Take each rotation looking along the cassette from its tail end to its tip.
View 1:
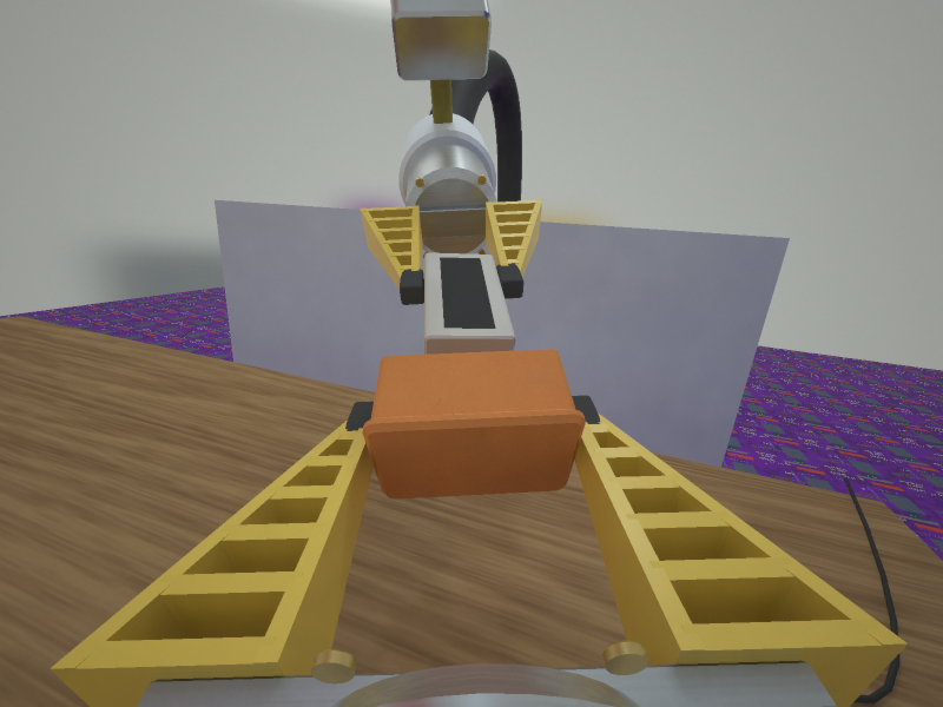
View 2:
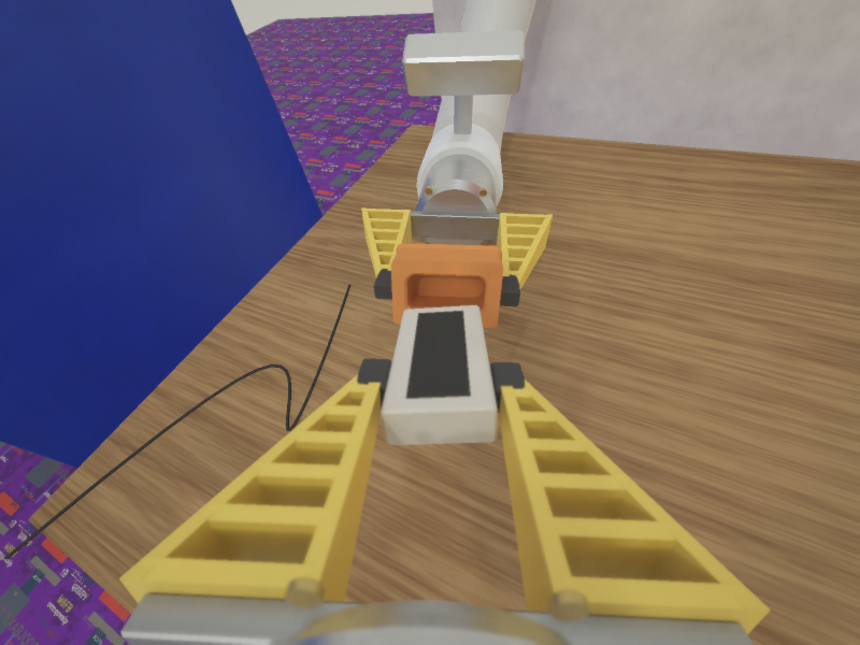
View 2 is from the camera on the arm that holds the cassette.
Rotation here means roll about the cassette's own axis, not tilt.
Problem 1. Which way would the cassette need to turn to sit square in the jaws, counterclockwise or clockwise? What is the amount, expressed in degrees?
5 deg clockwise
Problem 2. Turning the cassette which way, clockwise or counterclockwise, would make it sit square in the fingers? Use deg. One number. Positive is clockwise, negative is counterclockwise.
+5
